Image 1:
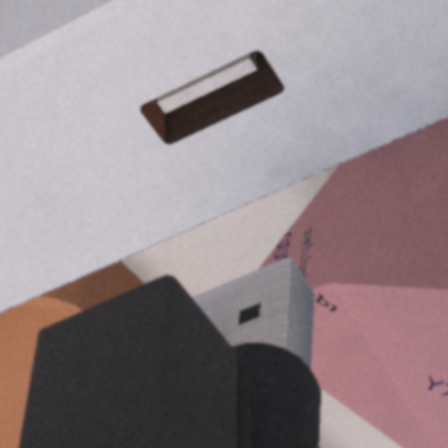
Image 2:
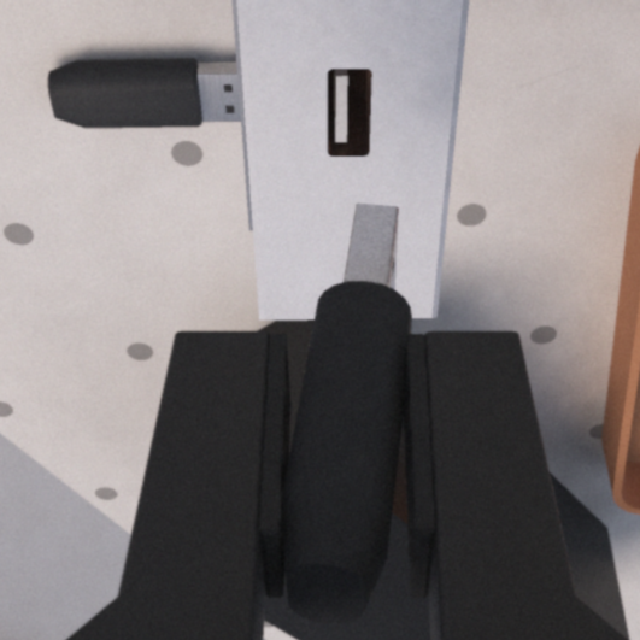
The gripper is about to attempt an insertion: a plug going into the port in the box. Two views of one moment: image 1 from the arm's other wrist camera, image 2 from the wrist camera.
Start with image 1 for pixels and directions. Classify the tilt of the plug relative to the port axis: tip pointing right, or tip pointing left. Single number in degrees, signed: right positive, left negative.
5
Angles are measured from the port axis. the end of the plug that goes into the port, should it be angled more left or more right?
left
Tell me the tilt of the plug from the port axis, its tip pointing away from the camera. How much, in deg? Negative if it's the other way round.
7
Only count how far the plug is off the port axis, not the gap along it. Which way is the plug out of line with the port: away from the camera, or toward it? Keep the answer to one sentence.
It is out of line away from the camera.
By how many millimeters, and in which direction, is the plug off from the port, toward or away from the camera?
1.4 mm away from the camera
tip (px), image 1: (239, 300)
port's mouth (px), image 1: (211, 98)
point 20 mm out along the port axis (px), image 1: (213, 252)
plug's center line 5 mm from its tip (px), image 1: (234, 340)
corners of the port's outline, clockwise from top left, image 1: (136, 107), (259, 47), (287, 90), (166, 146)
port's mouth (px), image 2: (349, 114)
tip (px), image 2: (376, 245)
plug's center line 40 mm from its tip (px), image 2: (329, 566)
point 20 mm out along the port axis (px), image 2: (354, 226)
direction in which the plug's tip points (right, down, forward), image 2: [0.12, -0.79, 0.60]
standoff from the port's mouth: 24.3 mm
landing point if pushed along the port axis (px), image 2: (367, 106)
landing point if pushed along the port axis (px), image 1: (233, 111)
